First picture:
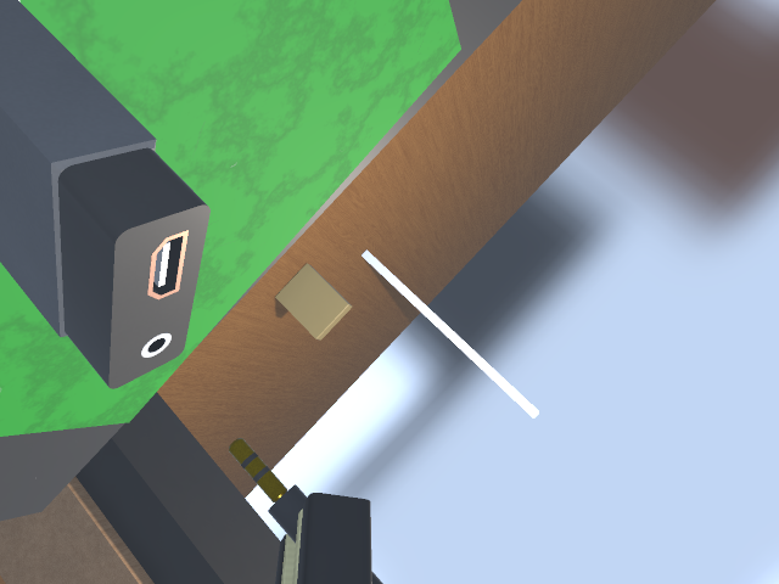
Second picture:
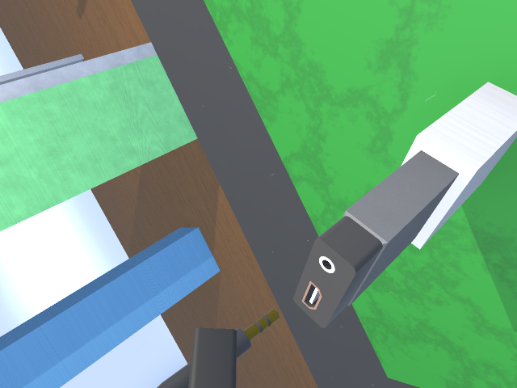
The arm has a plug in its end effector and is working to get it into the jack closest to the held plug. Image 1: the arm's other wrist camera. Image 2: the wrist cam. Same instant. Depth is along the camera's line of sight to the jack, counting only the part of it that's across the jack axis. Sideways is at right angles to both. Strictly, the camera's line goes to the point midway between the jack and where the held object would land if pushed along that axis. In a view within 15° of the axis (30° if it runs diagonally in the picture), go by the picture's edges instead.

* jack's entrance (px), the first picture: (156, 345)
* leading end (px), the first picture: (234, 442)
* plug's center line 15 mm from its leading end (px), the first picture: (285, 501)
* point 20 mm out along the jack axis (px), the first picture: (216, 414)
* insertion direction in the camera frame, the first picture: [-0.70, -0.66, 0.28]
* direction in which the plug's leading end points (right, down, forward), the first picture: [-0.69, -0.70, 0.18]
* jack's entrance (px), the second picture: (326, 264)
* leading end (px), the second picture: (276, 313)
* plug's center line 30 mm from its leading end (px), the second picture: (198, 371)
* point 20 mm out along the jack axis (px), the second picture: (289, 298)
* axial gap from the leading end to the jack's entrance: 27 mm
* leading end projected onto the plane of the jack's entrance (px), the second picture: (328, 266)
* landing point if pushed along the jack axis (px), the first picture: (152, 346)

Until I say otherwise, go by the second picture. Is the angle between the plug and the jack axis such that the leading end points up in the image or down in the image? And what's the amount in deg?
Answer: down, 4°

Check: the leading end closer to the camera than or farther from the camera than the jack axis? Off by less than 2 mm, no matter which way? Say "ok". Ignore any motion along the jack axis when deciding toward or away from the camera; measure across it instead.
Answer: ok

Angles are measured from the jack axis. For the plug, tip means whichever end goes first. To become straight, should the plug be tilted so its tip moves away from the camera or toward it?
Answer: It should be tilted so its tip moves toward the camera.

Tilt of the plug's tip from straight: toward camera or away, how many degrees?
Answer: Away, 4°

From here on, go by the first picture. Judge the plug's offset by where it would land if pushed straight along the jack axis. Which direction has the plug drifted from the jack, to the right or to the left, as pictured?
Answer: It has drifted to the left.

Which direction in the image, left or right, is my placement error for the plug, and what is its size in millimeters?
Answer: Left, 1 mm
